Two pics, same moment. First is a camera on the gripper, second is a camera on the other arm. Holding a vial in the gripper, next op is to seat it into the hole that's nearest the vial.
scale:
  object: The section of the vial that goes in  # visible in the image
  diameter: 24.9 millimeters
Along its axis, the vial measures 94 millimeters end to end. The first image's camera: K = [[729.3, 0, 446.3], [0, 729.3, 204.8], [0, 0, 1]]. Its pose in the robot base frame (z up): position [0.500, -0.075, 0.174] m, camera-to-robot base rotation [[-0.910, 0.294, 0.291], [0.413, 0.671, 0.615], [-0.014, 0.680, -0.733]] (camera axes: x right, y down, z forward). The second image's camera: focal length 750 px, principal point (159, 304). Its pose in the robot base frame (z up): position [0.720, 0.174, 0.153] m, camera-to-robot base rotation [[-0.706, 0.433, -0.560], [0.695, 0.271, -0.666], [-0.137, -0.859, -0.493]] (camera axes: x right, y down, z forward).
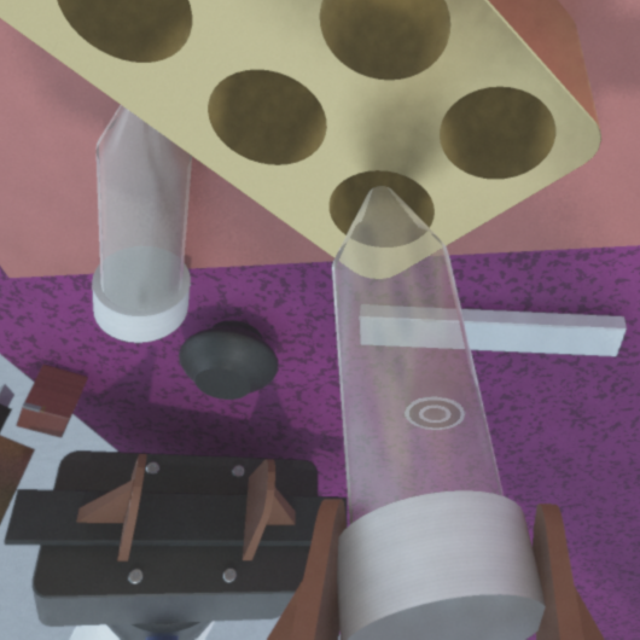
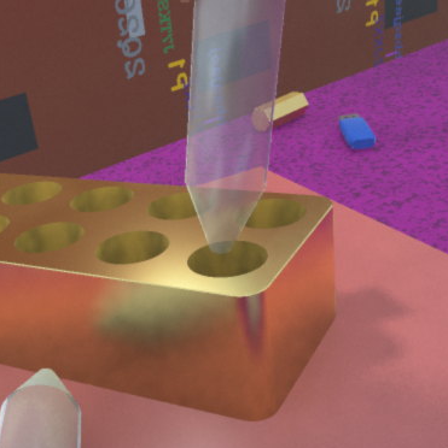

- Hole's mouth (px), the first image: (381, 210)
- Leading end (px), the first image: (380, 196)
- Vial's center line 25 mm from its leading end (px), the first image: (392, 275)
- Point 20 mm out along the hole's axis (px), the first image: (374, 273)
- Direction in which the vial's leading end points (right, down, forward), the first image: [-0.16, -0.68, 0.72]
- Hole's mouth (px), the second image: (227, 258)
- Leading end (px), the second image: (220, 249)
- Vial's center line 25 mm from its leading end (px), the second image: (226, 174)
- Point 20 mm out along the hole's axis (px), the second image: (221, 199)
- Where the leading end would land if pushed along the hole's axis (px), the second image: (220, 251)
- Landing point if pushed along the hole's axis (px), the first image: (381, 194)
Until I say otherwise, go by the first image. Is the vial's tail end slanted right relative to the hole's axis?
Yes
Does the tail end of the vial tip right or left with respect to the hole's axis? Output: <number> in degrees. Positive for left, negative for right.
-10
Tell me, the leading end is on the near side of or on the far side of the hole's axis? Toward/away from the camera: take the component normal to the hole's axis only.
Near side
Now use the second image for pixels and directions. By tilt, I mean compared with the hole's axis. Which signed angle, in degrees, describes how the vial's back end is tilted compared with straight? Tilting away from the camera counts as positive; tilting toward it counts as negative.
+3°
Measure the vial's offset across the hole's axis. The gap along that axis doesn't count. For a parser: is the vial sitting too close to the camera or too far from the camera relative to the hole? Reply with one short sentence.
It is too far from the camera.
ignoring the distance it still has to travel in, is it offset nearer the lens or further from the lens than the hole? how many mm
further from the lens, 5.2 mm
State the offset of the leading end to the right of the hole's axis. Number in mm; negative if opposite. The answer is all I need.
-1.9
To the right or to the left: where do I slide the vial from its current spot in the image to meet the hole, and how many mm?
To the right, 1.9 mm
